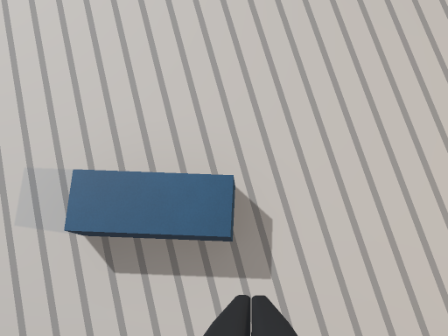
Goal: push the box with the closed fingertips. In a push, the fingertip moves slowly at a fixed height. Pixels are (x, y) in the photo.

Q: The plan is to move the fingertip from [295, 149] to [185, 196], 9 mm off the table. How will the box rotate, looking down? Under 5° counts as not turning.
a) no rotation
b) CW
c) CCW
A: b
